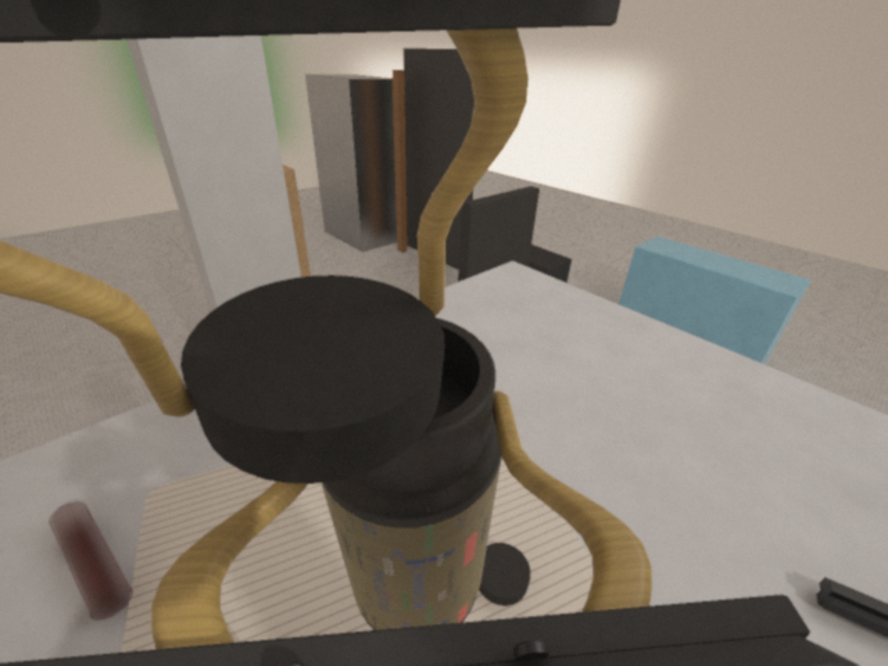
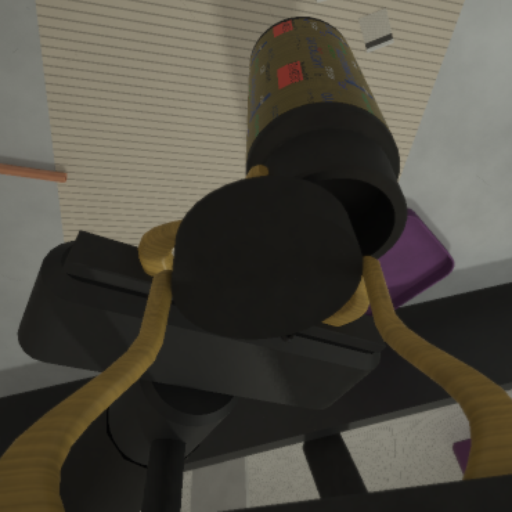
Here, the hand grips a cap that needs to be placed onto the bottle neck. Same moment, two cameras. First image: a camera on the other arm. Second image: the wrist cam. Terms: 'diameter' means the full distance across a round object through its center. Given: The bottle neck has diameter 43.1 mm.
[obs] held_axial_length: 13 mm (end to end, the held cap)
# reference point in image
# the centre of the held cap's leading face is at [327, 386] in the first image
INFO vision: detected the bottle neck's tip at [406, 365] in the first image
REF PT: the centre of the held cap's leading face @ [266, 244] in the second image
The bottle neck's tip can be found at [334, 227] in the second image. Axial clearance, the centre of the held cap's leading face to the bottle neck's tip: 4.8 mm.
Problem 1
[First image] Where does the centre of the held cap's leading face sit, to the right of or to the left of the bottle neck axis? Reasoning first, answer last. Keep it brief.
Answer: Leading end at [327, 386], bottle neck at [406, 365]
Gap along the axis ≈ 4.8 mm
Pushed straight on, it lands at [330, 401]
Its miss has a component of 80.0 px to the left
Scale that way ≈ 4.44 px/mm
Offset = 80.0 / 4.44 = 18.0 mm
Final answer: left
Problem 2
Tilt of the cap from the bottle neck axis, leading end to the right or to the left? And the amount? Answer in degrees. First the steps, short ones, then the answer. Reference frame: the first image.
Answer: Leading end at [327, 386]
10 mm back along its center line: [322, 349]
If it were straight, that would be at [319, 350]
The difference has a component of 3.7 px to the right
At about 5.26 px/mm, that's 3.7 / 5.26 = 0.7 mm
Its tail end leans asin(0.7 / 10) = 4° that way, so its leading end points to the left
Final answer: left, 4°
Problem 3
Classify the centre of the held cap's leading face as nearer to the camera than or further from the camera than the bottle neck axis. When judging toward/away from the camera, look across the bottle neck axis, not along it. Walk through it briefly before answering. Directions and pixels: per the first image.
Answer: The first image: leading end at [327, 386], bottle neck at [406, 365]
The second image: leading end at [266, 244], bottle neck at [334, 227]
Let g be the gap along the axis, d the offset away from the first image's camera, and s the offset to the right in the first image
s ≈ -18.0 mm
In the first image it looks -3.4 mm out along the axis: 0.73 g + 0.68 d + 0.08 s = -3.4
In the second image it looks 0.9 mm out along the axis: 0.7 g - 0.59 d + 0.4 s = 0.9
Solving: g = 4.8 mm, d = -8.0 mm
Final answer: nearer
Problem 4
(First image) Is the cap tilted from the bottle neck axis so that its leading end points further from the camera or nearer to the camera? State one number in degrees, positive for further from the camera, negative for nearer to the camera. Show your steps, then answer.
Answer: Leading end at [327, 386]
10 mm back along its center line: [322, 349]
If it were straight, that would be at [319, 350]
The difference has a component of 0.9 px further from the camera
At about 3.26 px/mm, that's 0.9 / 3.26 = 0.3 mm
Its tail end leans asin(0.3 / 10) = 2° that way, so its leading end points nearer to the camera
Final answer: -2
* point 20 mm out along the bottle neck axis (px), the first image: [403, 296]
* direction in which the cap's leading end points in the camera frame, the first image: [-0.08, 0.80, 0.59]
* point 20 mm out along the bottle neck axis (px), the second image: [346, 282]
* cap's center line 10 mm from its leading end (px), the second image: [269, 272]
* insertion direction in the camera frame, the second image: [-0.11, -0.60, 0.79]
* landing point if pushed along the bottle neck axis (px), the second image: [265, 232]
